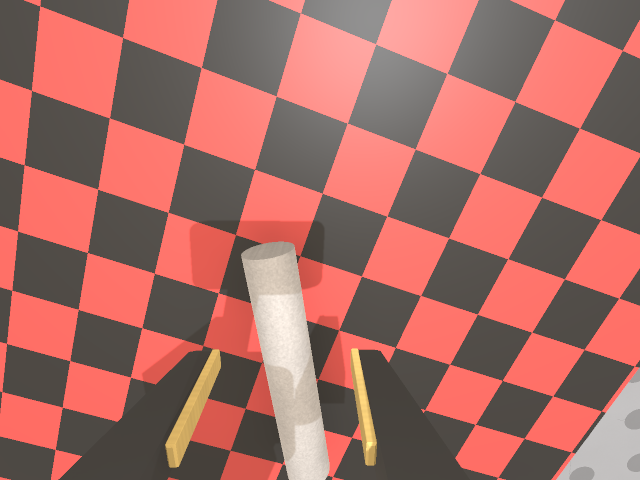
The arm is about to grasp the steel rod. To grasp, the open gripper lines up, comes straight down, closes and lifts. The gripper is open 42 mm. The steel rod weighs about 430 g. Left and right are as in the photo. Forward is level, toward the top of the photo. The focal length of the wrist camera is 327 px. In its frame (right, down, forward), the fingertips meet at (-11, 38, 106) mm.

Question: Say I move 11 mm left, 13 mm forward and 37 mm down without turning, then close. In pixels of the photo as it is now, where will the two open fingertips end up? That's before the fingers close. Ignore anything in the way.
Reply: (215, 276) and (315, 276)

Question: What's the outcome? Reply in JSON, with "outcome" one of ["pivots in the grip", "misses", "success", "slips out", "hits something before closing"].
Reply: {"outcome": "slips out"}

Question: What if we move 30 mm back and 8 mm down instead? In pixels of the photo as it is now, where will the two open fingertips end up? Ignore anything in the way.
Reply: (233, 412) and (346, 412)

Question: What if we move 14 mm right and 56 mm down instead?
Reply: (282, 285) and (368, 285)

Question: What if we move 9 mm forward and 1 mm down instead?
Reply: (219, 331) and (350, 331)

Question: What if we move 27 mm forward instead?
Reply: (213, 280) and (352, 280)
